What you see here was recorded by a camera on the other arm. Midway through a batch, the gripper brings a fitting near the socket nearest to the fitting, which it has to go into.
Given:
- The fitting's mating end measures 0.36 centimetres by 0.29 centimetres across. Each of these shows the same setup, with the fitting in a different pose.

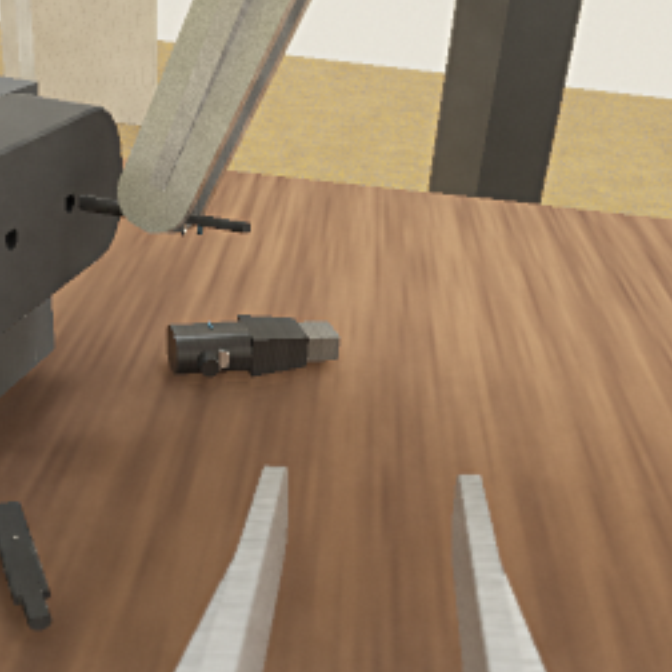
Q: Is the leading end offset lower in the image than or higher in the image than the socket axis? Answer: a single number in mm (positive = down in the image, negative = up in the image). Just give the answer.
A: -0.7

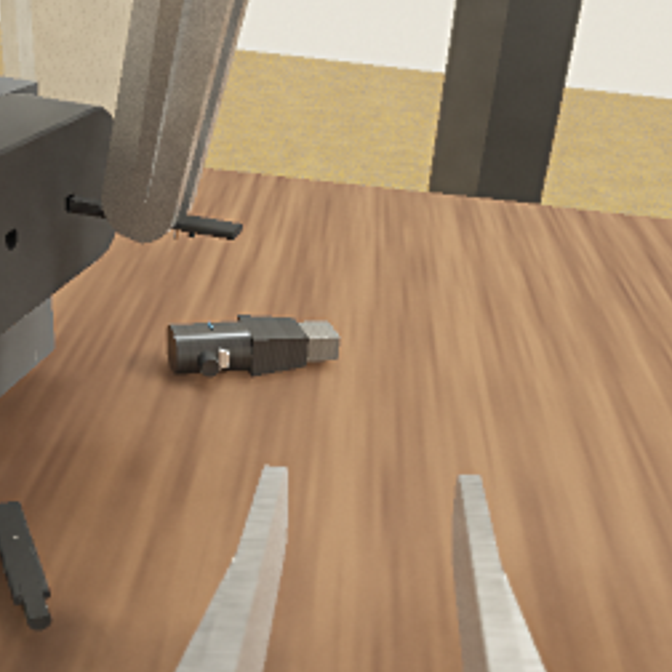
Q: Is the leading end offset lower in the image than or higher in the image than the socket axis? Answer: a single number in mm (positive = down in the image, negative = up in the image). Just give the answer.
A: 0.1

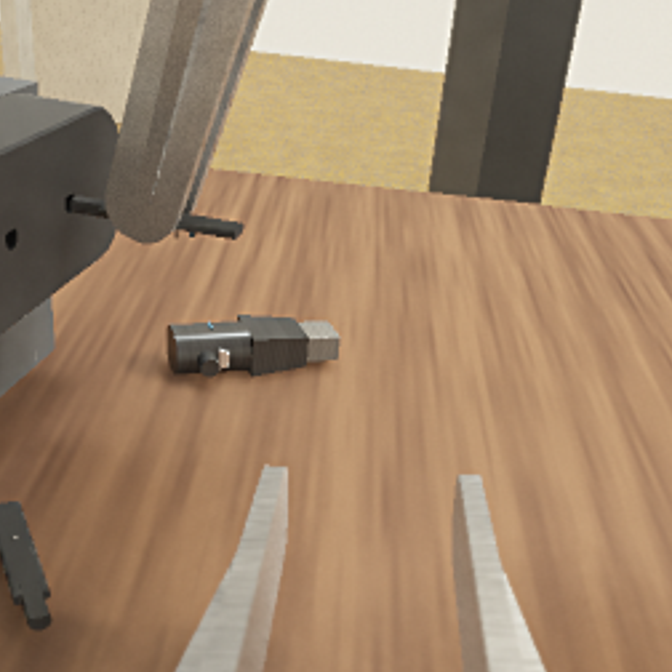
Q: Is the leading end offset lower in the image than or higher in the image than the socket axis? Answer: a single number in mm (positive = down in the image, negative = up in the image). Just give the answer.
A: 0.0
